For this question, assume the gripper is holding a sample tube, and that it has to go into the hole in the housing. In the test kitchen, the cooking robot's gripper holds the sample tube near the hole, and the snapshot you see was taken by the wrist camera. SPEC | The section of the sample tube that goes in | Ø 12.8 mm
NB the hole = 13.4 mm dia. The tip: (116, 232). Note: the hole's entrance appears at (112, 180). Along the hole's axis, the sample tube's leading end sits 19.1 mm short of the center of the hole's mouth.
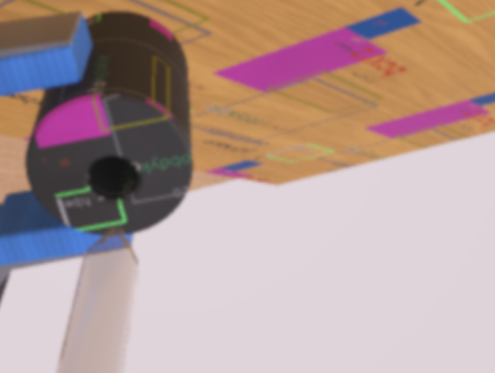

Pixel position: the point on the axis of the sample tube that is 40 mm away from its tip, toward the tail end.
(92, 362)
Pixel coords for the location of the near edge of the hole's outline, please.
(115, 158)
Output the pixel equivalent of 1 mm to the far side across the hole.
3.3
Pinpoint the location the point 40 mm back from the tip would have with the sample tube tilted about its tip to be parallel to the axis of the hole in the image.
(104, 361)
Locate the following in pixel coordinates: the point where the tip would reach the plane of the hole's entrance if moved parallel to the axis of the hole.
(120, 187)
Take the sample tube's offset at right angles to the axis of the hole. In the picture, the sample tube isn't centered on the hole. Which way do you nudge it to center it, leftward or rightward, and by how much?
Leftward, 2.2 mm
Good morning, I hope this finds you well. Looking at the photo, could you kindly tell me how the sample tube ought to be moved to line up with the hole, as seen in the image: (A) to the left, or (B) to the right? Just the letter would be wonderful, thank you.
A
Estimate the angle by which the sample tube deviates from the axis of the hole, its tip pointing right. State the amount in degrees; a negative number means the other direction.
+3
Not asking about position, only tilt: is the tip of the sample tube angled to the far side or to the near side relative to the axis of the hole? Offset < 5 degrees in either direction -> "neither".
neither
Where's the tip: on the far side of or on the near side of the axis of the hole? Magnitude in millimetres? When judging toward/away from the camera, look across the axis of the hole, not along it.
Far side, 1.8 mm
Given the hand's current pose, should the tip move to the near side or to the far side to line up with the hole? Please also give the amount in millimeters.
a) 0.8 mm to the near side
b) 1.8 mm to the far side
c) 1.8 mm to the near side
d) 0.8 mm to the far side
c
